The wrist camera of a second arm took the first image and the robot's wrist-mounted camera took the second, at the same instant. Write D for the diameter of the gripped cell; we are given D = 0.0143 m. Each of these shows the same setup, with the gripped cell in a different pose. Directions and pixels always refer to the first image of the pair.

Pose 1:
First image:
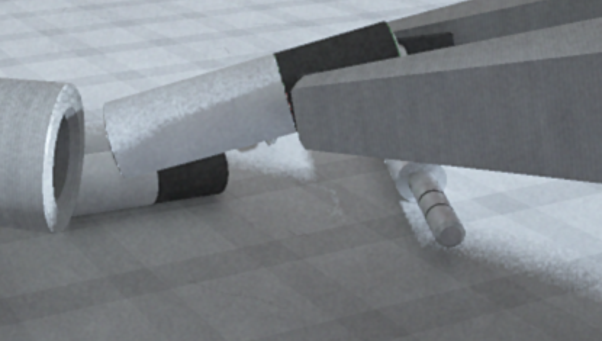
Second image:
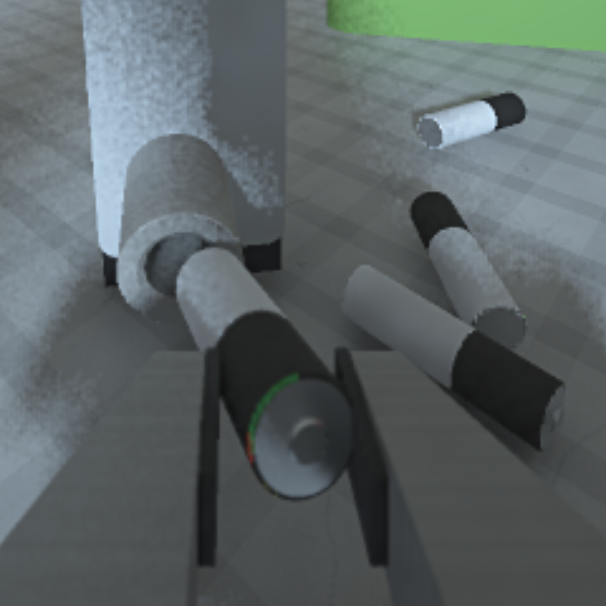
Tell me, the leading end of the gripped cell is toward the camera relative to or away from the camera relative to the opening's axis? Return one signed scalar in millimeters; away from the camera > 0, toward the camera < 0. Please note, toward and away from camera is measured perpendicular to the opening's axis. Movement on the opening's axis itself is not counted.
4.6
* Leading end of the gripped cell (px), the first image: (114, 140)
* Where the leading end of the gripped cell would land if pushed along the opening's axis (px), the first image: (74, 137)

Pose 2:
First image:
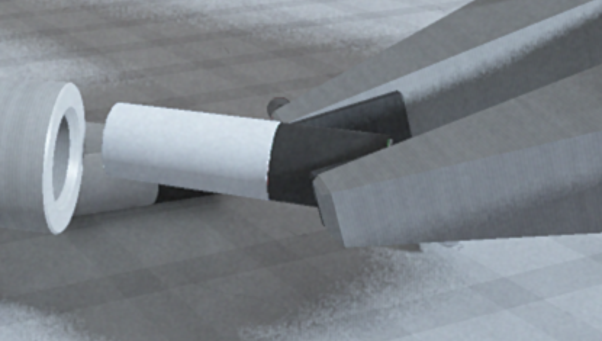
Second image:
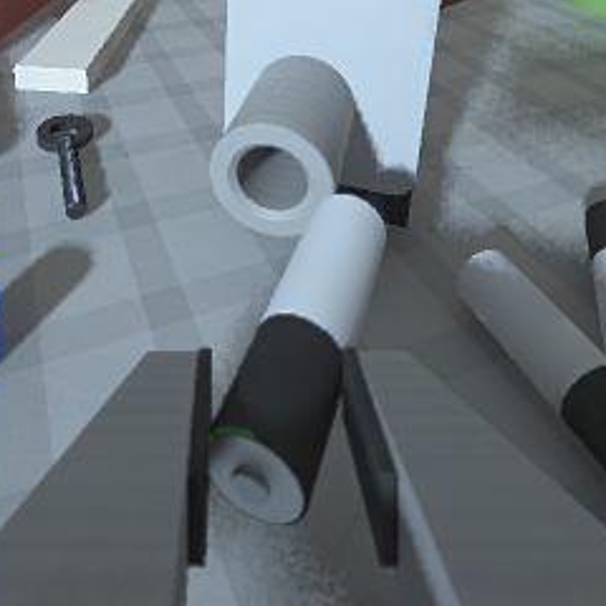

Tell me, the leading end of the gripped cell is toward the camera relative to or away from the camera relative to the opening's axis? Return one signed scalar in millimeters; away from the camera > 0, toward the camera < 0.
16.9
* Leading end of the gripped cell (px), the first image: (112, 139)
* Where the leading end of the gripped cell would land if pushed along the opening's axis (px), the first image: (90, 137)

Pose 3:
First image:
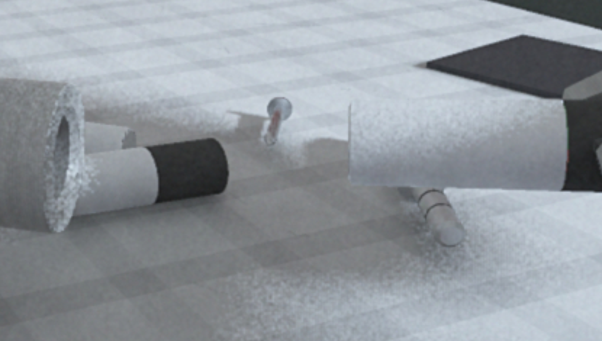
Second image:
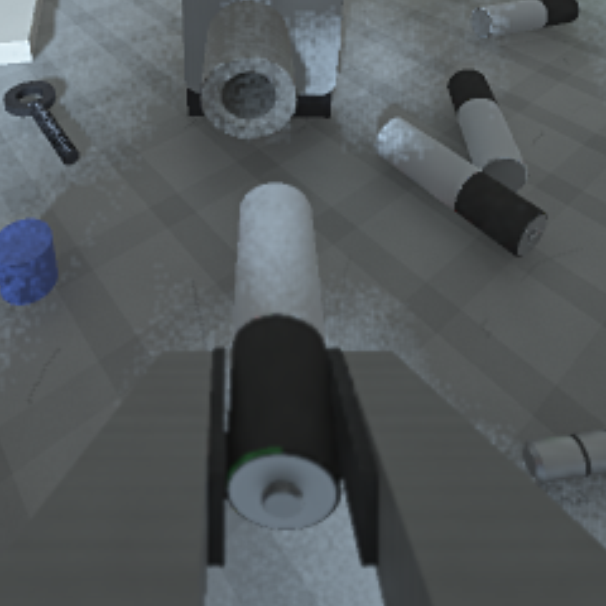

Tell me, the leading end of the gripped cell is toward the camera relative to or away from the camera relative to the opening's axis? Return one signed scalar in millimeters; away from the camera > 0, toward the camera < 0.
2.6
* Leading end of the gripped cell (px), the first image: (349, 141)
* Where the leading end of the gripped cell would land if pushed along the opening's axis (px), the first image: (74, 117)

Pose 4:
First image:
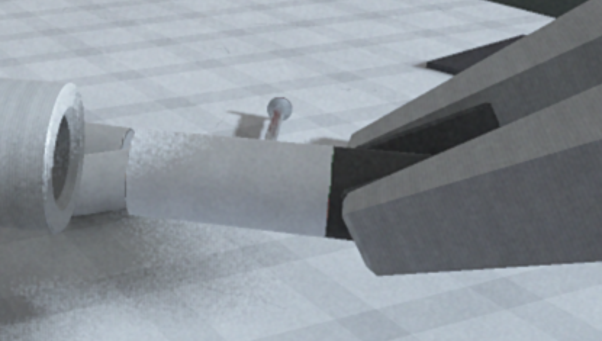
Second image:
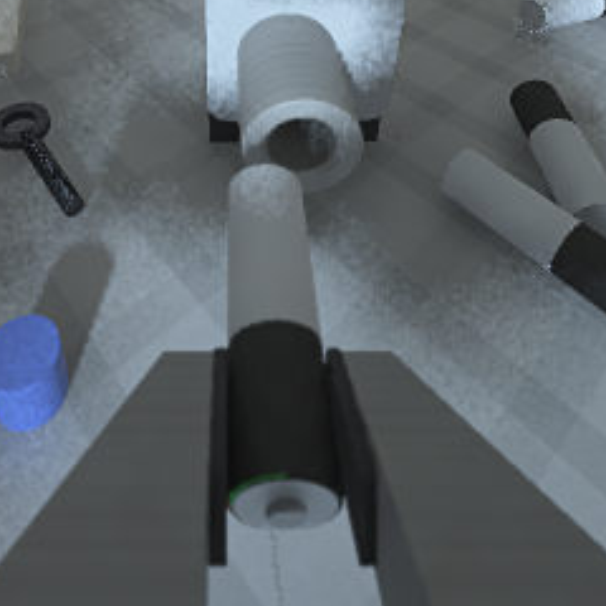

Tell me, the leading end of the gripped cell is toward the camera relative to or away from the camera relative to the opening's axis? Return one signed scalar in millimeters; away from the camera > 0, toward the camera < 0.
-9.5
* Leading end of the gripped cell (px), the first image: (133, 171)
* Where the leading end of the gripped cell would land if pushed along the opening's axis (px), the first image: (52, 162)
